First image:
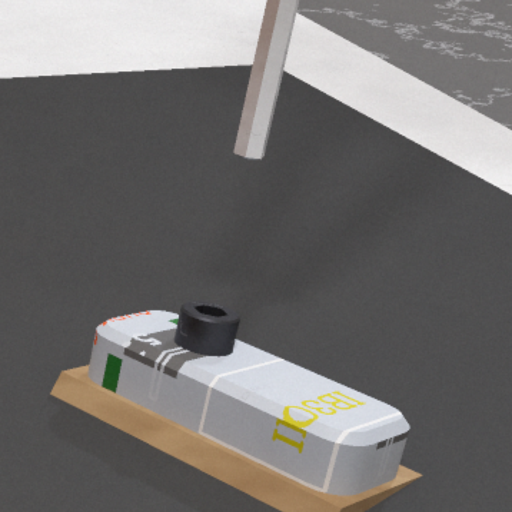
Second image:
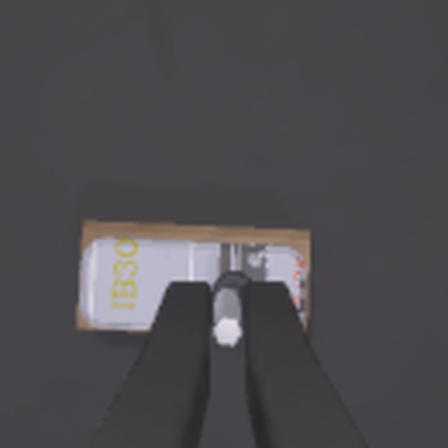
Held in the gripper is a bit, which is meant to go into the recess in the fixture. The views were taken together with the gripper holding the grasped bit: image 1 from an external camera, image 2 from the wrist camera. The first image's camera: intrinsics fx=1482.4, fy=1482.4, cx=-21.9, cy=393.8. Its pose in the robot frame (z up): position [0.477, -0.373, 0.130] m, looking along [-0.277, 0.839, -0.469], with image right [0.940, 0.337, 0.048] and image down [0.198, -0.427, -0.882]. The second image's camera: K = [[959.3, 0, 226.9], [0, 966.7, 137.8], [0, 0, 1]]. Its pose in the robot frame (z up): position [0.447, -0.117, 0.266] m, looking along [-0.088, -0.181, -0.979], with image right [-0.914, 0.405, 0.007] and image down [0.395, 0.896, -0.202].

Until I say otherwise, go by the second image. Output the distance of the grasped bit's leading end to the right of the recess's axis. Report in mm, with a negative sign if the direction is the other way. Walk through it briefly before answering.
Tip at (227, 299), recess at (233, 294)
Gap along the axis ≈ 29.4 mm
Pushed straight in, it lands at (227, 287)
Its miss has a component of 6.6 px to the left
Scale that way ≈ 3.93 px/mm
Offset = 6.6 / 3.93 = 1.7 mm
=> -1.7
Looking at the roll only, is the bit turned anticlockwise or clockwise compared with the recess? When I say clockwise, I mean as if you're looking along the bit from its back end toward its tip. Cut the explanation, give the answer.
Anticlockwise
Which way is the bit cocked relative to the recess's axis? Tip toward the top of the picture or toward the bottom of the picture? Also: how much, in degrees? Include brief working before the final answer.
Tip at (227, 299)
50 mm back along its center line: (227, 329)
If it were straight, that would be at (227, 331)
The difference has a component of 1.4 px toward the top of the picture
At about 5.93 px/mm, that's 1.4 / 5.93 = 0.2 mm
Its back end leans asin(0.2 / 50) = 0° that way
=> 0 degrees
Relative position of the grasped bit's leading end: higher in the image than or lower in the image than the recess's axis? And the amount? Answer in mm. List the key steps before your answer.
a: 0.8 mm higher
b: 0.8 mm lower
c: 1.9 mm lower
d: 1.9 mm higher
Tip at (227, 299), recess at (233, 294)
Gap along the axis ≈ 29.4 mm
Pushed straight in, it lands at (227, 287)
Its miss has a component of 7.4 px toward the top of the picture
Scale that way ≈ 3.99 px/mm
Offset = 7.4 / 3.99 = 1.9 mm
=> d
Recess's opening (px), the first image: (210, 310)
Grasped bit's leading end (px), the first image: (248, 156)
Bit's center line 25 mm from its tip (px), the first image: (280, 10)
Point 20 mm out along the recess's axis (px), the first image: (234, 205)
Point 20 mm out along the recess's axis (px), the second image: (234, 303)
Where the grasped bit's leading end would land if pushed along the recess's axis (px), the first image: (212, 315)
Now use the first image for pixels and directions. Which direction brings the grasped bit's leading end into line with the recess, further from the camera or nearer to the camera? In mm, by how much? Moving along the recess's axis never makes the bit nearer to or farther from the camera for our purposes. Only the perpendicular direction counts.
Further, 2.5 mm
